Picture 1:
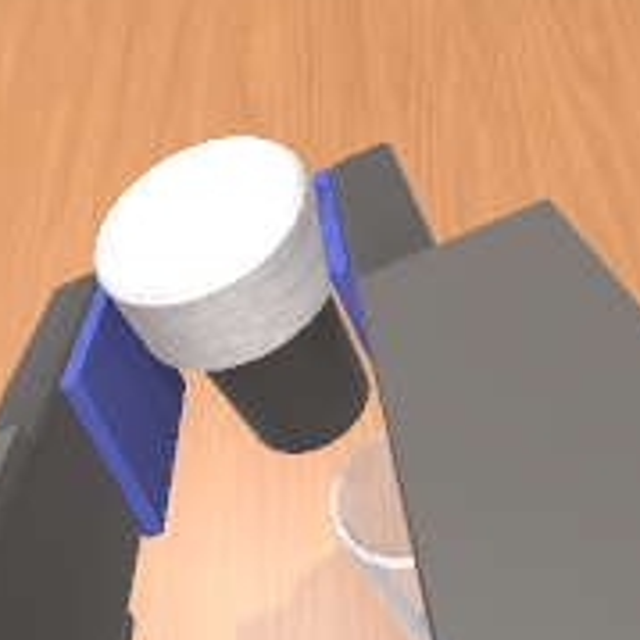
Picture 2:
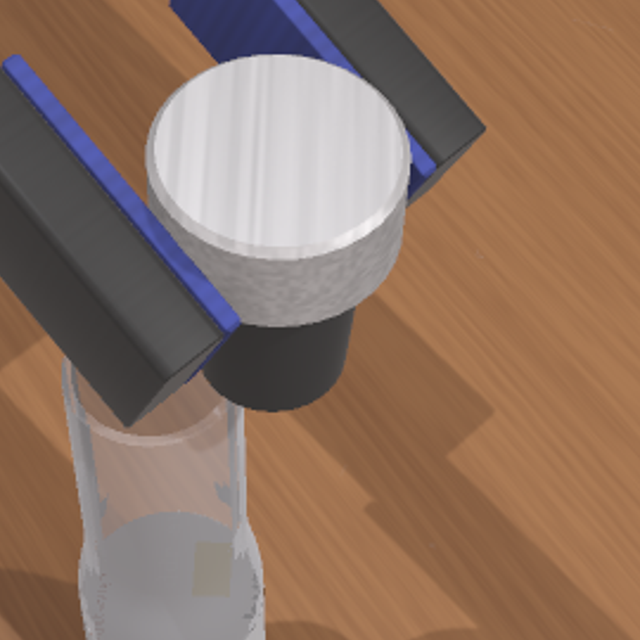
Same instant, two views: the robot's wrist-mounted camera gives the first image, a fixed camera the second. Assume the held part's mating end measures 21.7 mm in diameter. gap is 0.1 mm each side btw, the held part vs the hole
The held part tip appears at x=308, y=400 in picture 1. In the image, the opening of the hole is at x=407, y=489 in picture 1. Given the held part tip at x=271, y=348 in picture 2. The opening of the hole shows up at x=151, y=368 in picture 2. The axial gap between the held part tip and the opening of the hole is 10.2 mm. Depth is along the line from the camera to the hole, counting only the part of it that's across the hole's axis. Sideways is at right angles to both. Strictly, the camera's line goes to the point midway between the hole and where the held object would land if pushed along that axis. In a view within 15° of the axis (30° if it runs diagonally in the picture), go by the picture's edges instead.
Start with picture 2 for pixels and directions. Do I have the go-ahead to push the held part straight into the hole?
No. Move the held part 16.0 mm to the left and 5.1 mm away from the viewer. Then push it straight in.
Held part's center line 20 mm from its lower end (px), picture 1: x=257, y=315
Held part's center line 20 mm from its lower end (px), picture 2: x=274, y=257
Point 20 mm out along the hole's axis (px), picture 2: x=143, y=278
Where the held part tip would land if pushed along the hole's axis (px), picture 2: x=272, y=393
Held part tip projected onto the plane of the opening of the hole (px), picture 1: x=332, y=436
